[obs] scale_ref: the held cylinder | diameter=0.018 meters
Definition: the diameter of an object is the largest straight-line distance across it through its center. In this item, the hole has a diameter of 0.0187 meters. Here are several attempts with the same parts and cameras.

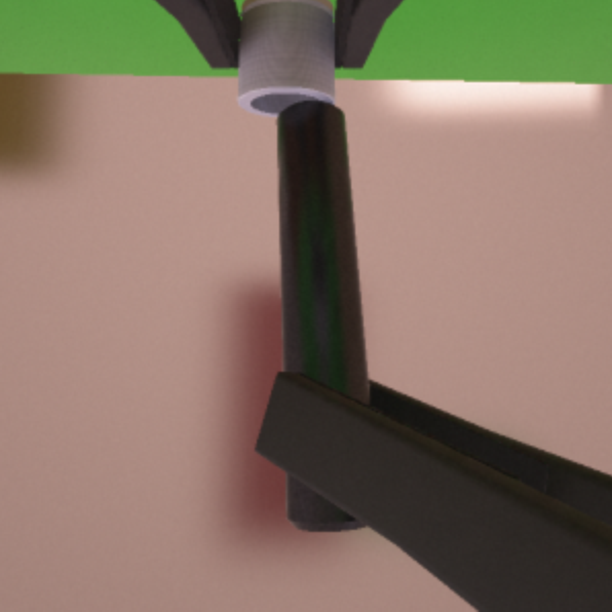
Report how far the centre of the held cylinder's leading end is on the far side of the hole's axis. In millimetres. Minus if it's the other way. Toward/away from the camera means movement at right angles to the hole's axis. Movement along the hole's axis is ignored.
3
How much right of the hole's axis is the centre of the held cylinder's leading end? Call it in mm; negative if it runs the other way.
6
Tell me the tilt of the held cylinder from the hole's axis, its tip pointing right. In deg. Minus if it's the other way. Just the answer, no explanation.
-3

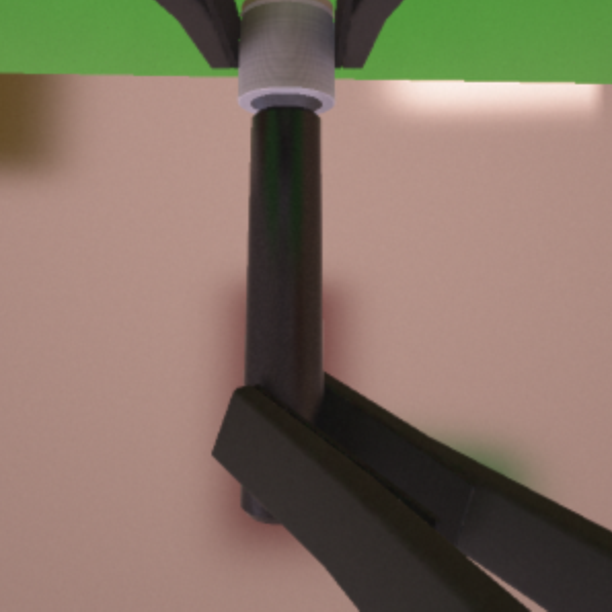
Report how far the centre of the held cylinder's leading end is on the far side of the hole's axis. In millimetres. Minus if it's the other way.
0
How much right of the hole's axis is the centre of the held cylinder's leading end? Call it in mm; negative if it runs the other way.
0
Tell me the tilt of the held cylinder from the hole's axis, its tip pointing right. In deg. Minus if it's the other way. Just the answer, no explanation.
0

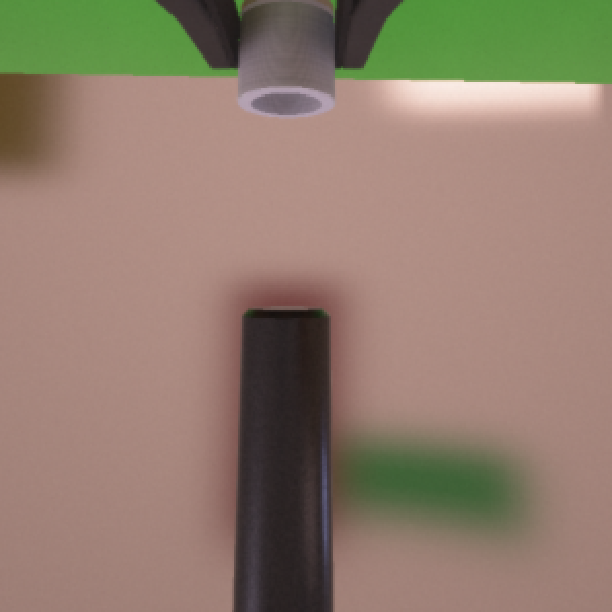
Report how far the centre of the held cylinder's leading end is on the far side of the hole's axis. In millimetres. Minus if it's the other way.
-17
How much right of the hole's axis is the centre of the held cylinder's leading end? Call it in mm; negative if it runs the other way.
0
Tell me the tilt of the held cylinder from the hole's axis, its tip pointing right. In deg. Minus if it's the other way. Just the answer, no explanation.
0

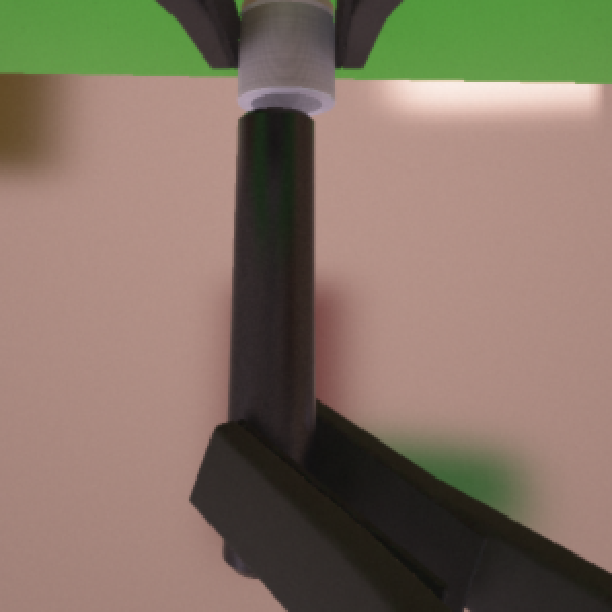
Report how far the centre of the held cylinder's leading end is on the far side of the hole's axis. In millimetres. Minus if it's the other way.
-12
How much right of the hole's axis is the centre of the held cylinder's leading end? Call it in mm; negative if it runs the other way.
-2
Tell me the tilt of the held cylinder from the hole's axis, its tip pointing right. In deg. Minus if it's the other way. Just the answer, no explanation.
0

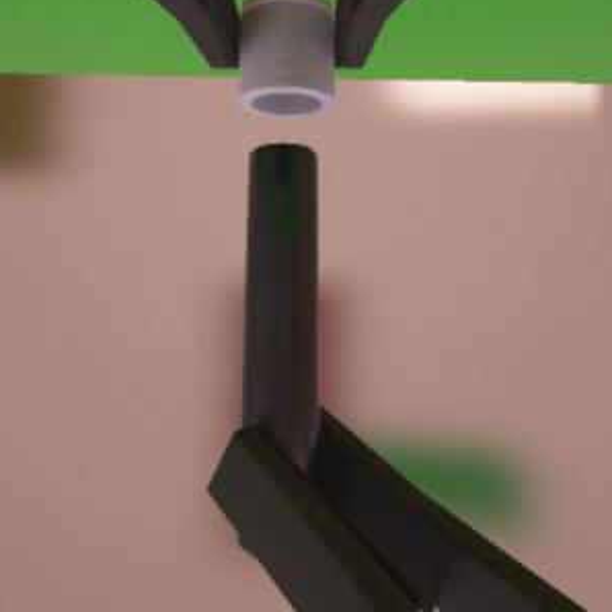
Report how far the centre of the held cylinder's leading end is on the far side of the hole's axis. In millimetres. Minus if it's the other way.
5
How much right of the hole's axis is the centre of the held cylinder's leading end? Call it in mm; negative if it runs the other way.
-1
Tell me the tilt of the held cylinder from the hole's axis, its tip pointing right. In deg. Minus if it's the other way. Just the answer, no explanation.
0

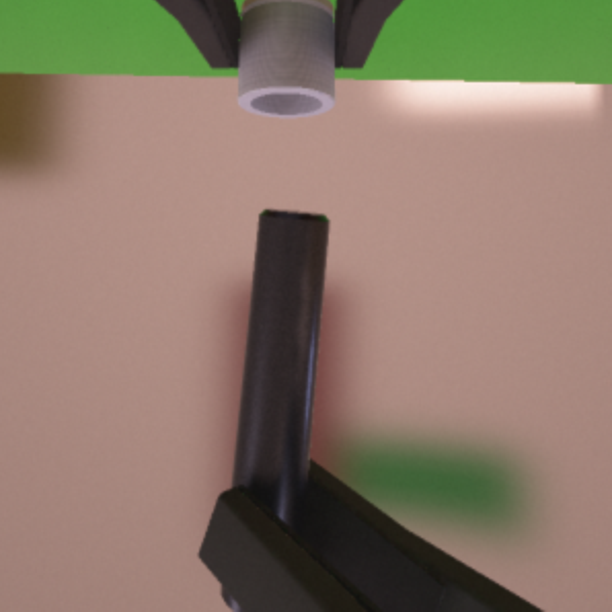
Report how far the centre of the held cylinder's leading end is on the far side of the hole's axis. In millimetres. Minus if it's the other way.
4
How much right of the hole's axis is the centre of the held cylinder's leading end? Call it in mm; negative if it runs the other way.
2
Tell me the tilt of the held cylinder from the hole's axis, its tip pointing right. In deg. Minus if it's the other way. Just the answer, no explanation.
5

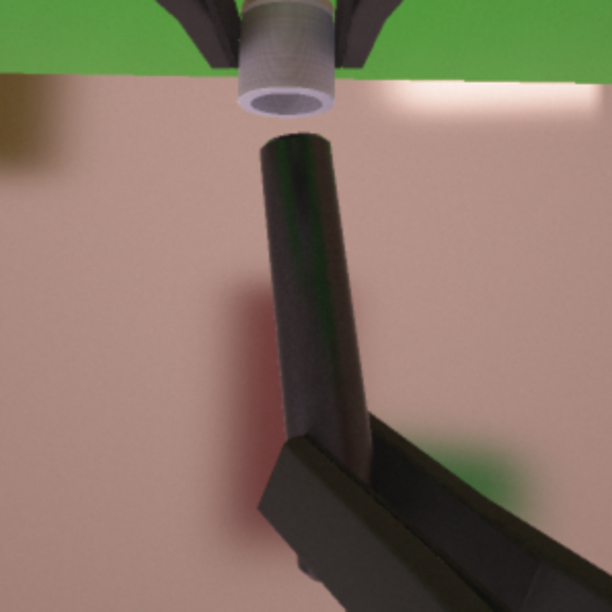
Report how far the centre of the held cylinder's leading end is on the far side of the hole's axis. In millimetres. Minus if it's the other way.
-1
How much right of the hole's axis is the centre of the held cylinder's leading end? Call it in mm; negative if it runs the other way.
2
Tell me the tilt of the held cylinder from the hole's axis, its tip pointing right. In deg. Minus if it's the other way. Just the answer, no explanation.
-7

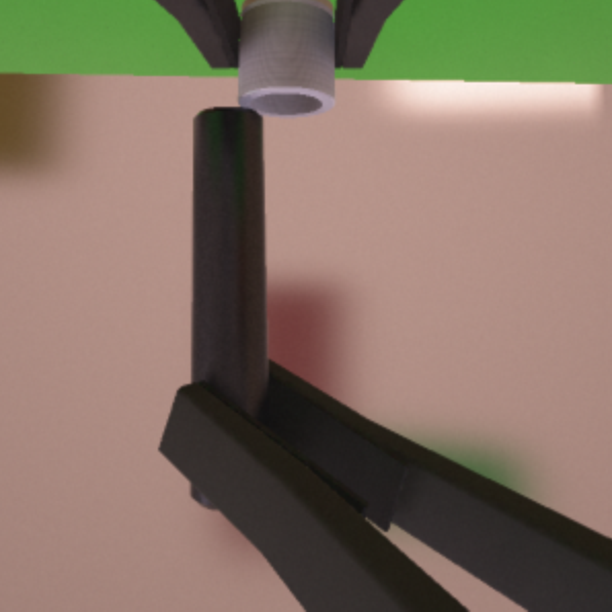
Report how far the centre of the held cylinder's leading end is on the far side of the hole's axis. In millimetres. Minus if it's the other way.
2
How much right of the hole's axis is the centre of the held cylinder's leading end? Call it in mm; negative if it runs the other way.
-15
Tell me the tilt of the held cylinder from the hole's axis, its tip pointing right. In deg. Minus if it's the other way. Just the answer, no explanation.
-2
